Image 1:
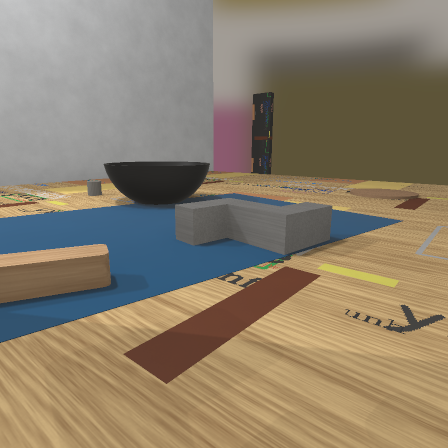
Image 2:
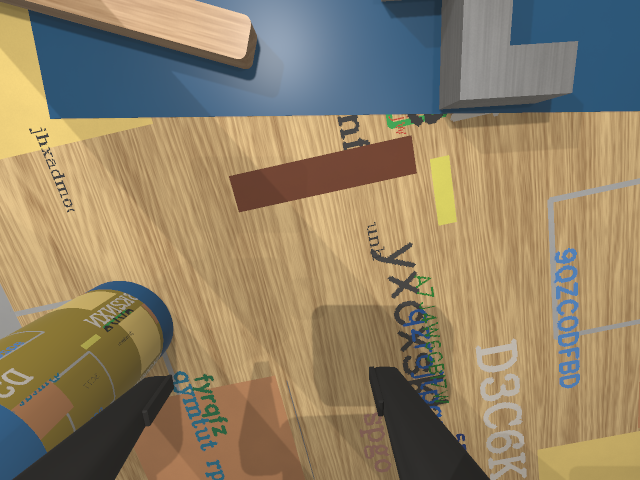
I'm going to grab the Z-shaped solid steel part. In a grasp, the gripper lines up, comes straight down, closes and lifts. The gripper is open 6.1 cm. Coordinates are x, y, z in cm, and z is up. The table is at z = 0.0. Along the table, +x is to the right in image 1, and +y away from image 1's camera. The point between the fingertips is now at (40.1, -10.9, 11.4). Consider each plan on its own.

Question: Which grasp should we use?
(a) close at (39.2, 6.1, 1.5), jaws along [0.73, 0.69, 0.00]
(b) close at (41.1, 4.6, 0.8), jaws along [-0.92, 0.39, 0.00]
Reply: (a)
